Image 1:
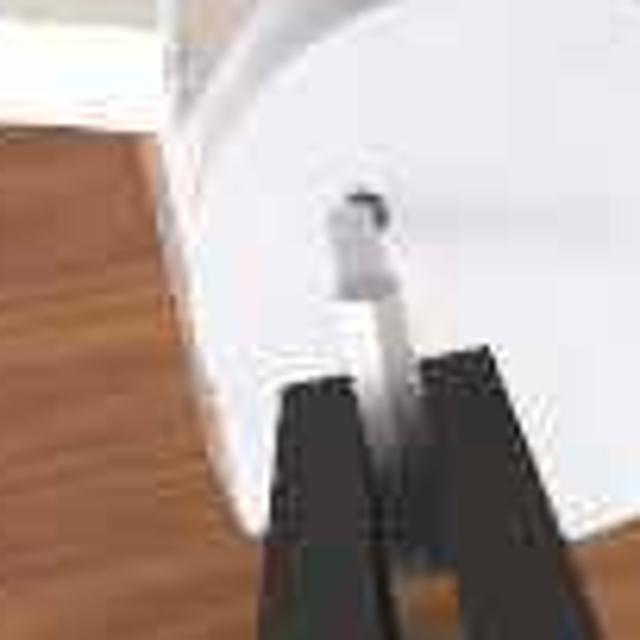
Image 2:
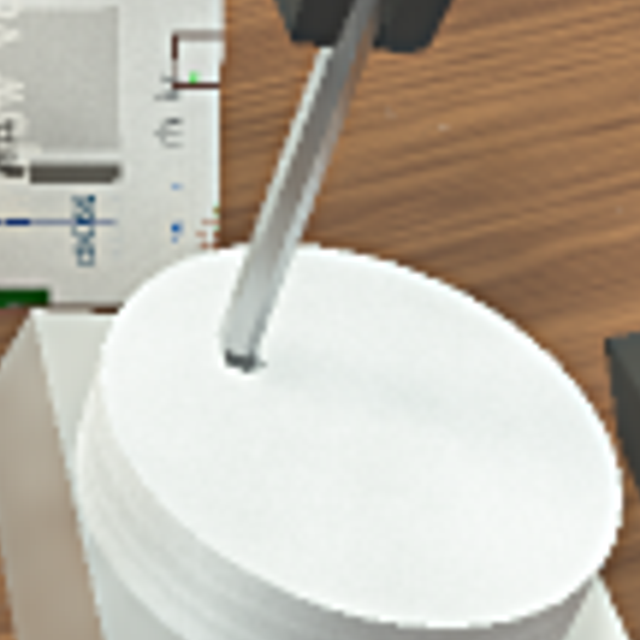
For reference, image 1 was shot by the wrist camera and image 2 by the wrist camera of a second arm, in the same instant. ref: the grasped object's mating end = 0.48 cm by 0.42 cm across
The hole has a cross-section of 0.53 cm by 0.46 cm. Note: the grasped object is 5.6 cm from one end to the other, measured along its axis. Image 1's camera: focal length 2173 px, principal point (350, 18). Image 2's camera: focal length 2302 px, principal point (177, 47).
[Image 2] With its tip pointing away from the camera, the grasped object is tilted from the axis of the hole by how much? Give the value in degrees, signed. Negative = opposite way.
-1
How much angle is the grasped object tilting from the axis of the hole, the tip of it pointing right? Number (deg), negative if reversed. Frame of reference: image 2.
-1
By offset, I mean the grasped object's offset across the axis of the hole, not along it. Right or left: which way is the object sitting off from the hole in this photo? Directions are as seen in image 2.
left
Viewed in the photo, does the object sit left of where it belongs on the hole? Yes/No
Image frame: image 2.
Yes
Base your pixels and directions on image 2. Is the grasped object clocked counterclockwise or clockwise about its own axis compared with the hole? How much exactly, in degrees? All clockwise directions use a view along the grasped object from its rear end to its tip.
Can't tell exactly from this view: somewhere between 3 deg clockwise and 28 deg counterclockwise. I'd look again from closer, or from another side.
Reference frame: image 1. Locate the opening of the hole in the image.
(362, 214)
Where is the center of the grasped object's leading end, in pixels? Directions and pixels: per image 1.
(351, 221)
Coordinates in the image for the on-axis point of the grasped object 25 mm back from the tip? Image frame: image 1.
(377, 344)
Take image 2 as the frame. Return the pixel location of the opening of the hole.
(242, 357)
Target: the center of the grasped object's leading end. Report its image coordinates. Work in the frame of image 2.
(236, 344)
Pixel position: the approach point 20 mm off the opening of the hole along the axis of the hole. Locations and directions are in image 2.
(291, 218)
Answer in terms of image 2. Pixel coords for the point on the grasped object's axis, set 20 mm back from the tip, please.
(288, 203)
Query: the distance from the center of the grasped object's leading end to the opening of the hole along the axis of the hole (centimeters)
0.16
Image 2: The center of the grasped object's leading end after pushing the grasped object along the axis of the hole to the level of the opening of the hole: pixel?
(232, 355)
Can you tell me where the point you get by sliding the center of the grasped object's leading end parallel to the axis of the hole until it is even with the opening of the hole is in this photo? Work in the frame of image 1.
(350, 214)
